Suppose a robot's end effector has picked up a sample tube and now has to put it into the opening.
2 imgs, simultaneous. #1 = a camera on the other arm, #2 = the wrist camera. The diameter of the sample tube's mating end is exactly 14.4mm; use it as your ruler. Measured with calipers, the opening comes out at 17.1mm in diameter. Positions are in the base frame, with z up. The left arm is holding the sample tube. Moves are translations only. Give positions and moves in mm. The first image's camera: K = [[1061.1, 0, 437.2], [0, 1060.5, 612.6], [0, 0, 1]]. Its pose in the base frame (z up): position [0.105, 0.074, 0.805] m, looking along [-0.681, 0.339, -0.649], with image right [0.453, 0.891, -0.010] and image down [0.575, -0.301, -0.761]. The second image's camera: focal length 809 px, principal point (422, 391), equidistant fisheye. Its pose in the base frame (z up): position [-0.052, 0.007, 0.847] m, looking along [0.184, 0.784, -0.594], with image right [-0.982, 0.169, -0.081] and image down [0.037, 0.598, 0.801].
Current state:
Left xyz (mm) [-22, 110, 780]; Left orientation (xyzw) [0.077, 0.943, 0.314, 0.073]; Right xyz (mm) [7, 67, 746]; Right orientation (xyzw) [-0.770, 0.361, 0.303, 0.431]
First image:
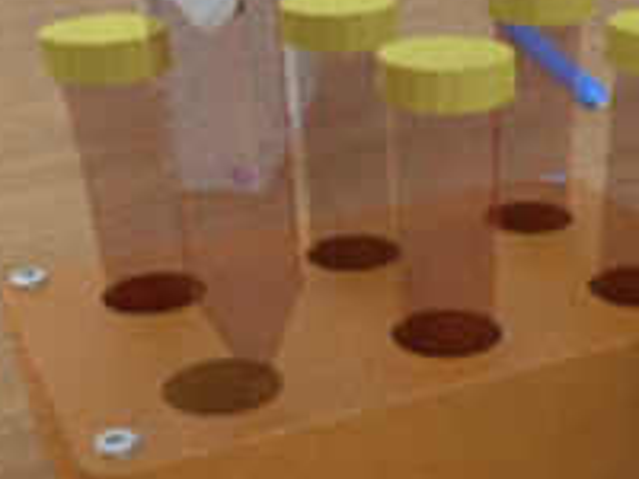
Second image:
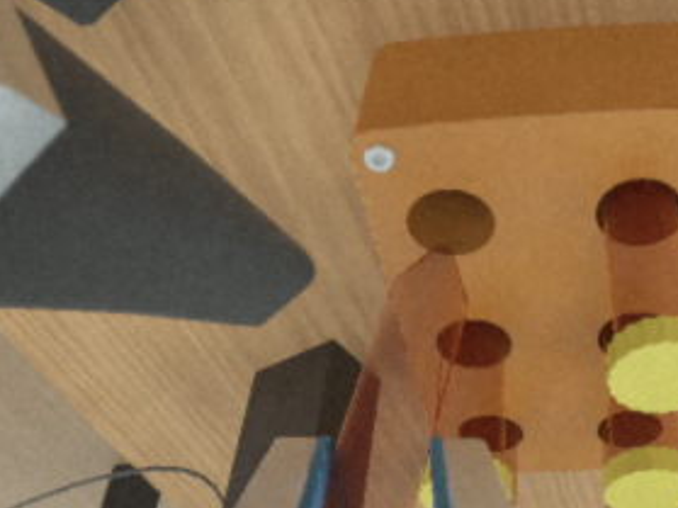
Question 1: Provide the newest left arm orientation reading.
[0.077, 0.943, 0.314, 0.073]

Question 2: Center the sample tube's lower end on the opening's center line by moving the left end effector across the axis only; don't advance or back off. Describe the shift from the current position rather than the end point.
[-2, -5, 0]
